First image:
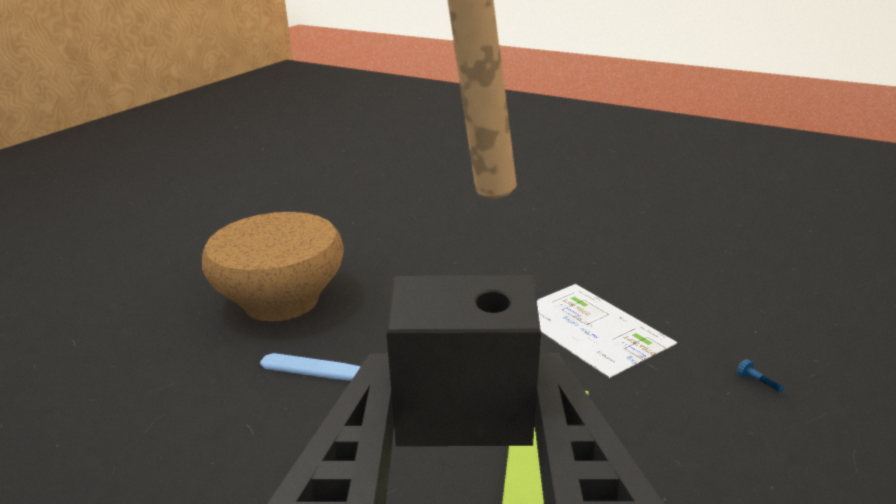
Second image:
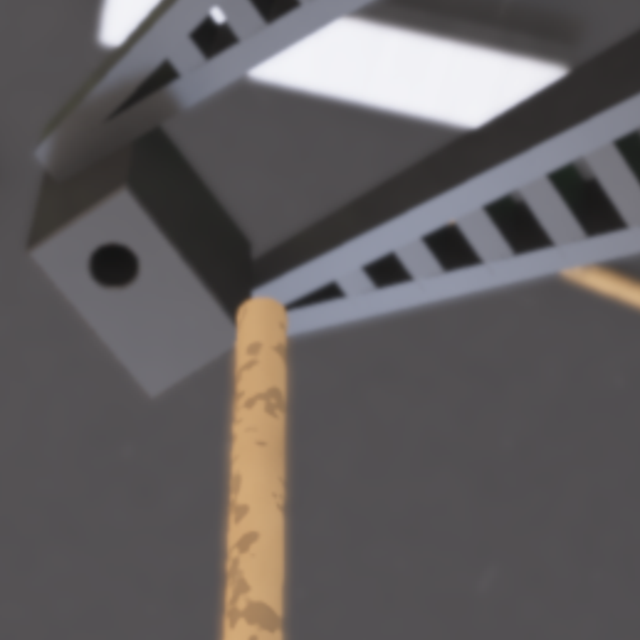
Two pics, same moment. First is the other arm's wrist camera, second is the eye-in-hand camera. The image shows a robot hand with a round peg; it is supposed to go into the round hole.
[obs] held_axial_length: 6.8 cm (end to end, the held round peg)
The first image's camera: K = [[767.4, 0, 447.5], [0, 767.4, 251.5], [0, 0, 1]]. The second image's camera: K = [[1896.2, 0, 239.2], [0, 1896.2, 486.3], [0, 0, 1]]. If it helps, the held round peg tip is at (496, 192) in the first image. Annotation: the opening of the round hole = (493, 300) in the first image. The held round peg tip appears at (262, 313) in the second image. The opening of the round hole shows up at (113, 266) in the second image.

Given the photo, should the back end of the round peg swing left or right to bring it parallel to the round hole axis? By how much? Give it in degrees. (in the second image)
0°
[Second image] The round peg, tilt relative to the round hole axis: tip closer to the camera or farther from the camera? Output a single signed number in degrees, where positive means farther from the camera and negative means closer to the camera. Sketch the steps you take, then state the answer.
Tip at (262, 313)
30 mm back along its center line: (255, 556)
If it were straight, that would be at (263, 499)
The difference has a component of 61.4 px farther from the camera
At about 11.1 px/mm, that's 61.4 / 11.1 = 5.5 mm
Its back end leans asin(5.5 / 30) = 11° that way, so its tip points closer to the camera
Answer: -11
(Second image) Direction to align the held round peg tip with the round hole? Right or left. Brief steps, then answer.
Tip at (262, 313), round hole at (113, 266)
Gap along the axis ≈ 29.5 mm
Pushed straight in, it lands at (262, 178)
Its miss has a component of 141.2 px right
Scale that way ≈ 9.81 px/mm
Offset = 141.2 / 9.81 = 14.4 mm
Answer: left
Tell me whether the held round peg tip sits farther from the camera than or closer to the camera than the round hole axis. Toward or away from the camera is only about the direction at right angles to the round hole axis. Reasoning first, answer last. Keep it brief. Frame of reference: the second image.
The second image: tip at (262, 313), round hole at (113, 266)
The first image: tip at (496, 192), round hole at (493, 300)
Let g be the gap along the axis, d the offset away from the second image's camera, and s the offset to the right in the second image
s ≈ 14.4 mm
In the second image it looks 2.0 mm out along the axis: 0.44 g + 0.89 d - 0.07 s = 2.0
In the first image it looks 11.5 mm out along the axis: 0.78 g + 0.38 d - 0.5 s = 11.5
Solving: g = 29.4 mm, d = -11.2 mm
Answer: closer
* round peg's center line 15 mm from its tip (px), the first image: (477, 51)
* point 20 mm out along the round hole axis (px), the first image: (495, 183)
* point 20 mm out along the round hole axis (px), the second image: (100, 359)
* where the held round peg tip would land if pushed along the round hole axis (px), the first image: (492, 390)
